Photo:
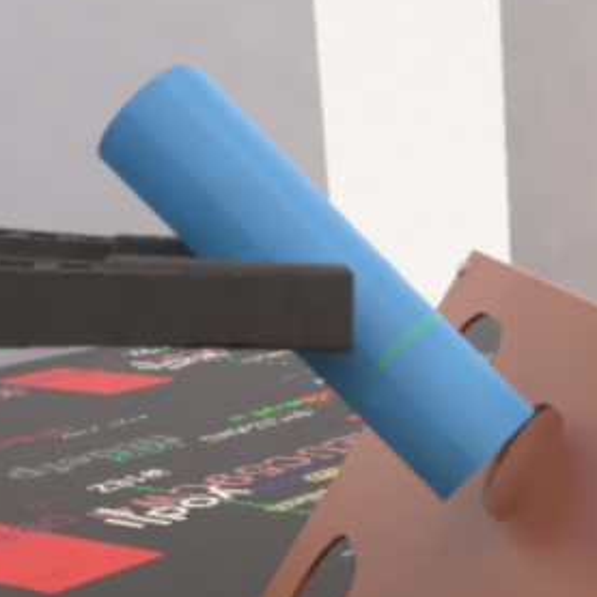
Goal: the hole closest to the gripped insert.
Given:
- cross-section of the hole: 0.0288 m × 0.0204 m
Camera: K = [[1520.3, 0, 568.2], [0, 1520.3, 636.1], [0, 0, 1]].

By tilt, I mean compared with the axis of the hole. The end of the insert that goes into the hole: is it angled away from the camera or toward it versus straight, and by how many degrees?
Toward the camera, 16°

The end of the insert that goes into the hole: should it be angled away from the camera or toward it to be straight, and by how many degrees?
Away from the camera, 16°

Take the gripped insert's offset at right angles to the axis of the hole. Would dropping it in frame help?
No

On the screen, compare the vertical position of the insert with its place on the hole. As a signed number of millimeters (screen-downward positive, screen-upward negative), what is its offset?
+2 mm

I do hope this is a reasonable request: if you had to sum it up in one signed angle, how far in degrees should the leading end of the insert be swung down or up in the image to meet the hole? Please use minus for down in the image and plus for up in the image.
+14°

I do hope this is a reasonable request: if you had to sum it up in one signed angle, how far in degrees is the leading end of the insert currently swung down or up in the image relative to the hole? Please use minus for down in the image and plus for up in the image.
-14°
